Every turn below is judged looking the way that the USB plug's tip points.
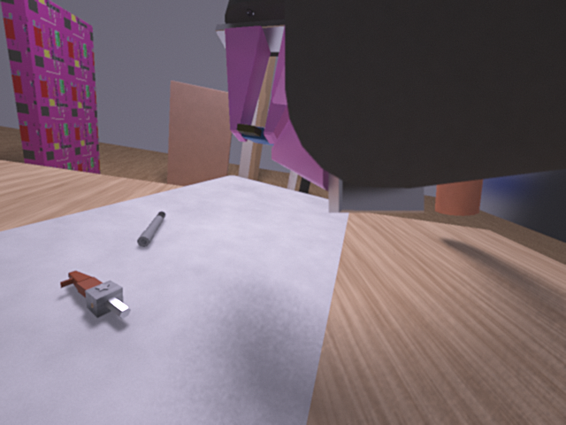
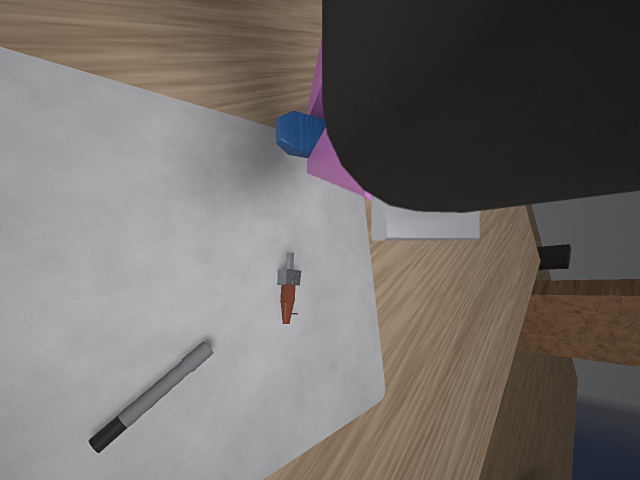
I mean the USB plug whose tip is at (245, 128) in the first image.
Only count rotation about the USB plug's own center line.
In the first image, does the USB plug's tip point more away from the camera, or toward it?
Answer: toward
